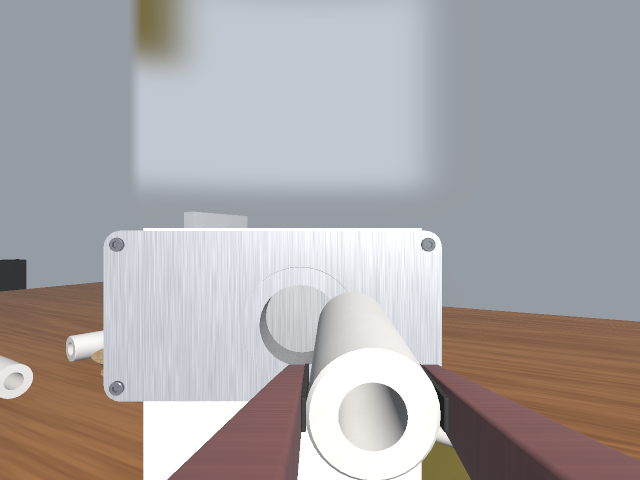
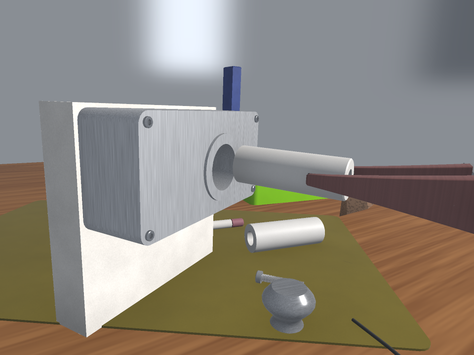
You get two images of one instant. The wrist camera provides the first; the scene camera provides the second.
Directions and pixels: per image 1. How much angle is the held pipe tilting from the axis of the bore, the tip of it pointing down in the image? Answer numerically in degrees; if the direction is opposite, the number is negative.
-1
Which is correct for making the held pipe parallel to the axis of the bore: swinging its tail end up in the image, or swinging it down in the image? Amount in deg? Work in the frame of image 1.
1 degree up
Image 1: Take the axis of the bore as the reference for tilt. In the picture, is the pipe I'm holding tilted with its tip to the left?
No
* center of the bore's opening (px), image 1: (299, 325)
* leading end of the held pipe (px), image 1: (352, 326)
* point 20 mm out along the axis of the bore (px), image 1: (296, 337)
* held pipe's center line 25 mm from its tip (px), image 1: (357, 345)
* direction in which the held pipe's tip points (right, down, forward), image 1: [0.03, -0.02, 1.00]
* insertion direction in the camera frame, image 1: [0.00, 0.00, 1.00]
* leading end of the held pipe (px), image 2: (242, 163)
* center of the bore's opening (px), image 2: (224, 167)
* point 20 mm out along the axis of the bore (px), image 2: (251, 170)
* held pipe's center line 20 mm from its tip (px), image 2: (267, 167)
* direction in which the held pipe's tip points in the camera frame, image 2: [-0.87, -0.15, 0.47]
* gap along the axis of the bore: 3 mm
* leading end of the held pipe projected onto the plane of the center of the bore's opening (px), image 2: (238, 163)
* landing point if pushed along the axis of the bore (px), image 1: (352, 325)
